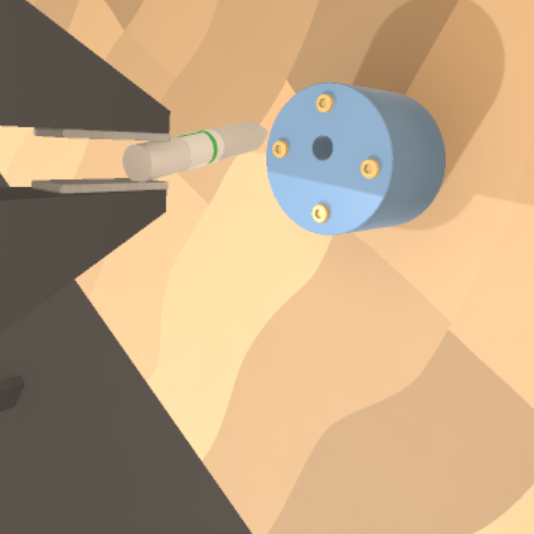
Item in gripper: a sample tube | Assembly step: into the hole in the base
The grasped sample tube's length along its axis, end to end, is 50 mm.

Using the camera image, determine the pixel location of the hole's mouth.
(322, 147)
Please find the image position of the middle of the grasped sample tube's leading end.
(265, 132)
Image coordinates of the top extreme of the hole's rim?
(322, 135)
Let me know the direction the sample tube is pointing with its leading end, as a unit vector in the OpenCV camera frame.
[0.53, -0.14, 0.84]
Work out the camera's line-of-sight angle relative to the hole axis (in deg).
35°
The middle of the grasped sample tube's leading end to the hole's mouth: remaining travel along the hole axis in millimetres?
57.2 mm
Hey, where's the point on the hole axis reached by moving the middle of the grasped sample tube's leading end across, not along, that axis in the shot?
(209, 144)
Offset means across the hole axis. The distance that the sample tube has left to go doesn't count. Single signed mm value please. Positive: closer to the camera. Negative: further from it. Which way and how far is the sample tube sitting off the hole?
21.1
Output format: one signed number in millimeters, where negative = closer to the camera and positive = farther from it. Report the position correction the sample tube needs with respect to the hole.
21.1
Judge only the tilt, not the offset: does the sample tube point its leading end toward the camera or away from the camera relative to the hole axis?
Away
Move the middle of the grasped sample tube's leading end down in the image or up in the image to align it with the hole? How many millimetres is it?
Down, 3.9 mm
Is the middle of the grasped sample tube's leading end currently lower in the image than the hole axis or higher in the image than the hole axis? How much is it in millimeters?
Higher, 3.9 mm
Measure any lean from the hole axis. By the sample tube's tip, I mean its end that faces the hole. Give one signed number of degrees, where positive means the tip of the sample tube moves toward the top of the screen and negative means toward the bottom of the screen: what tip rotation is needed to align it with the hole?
-9
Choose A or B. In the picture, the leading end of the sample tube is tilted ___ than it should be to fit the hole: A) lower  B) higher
B
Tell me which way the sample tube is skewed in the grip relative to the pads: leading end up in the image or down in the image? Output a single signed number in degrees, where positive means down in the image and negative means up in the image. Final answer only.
-9
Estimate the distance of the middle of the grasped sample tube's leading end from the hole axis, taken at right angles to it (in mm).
21.5 mm
